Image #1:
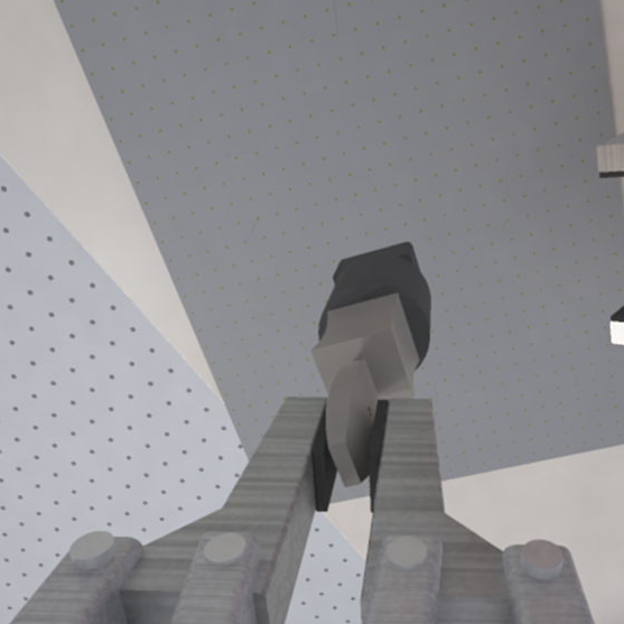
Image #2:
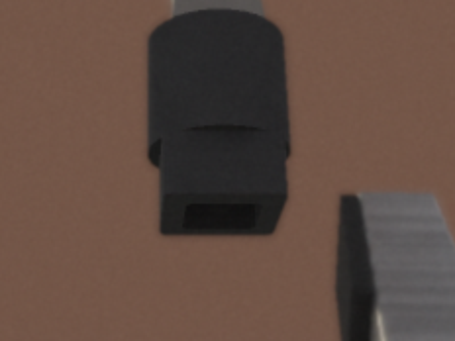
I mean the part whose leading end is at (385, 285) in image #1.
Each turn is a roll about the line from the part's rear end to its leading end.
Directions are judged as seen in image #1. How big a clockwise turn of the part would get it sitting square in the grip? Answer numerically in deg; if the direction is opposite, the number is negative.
+16

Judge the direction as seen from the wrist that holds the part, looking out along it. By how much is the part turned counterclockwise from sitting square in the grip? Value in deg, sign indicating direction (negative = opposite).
+16

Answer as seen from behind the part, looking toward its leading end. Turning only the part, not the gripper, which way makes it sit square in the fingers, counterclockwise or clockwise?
clockwise
